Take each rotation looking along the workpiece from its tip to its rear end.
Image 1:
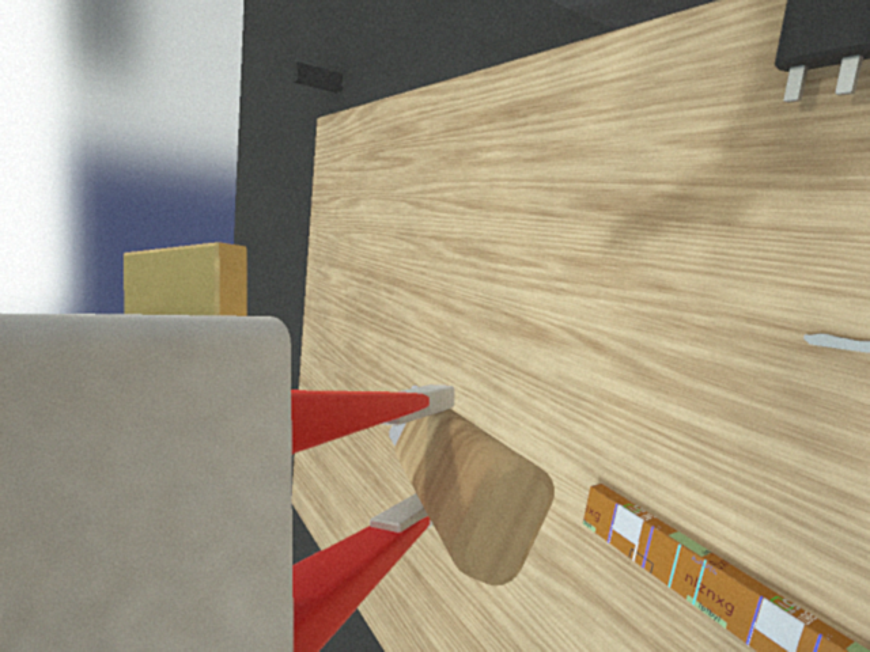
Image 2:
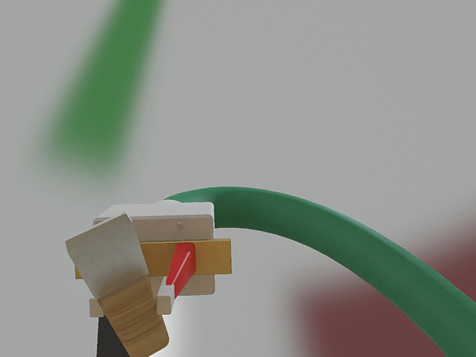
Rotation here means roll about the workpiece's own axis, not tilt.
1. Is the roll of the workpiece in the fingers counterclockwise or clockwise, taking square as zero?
counterclockwise
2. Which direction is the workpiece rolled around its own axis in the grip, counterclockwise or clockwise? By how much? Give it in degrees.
28° counterclockwise
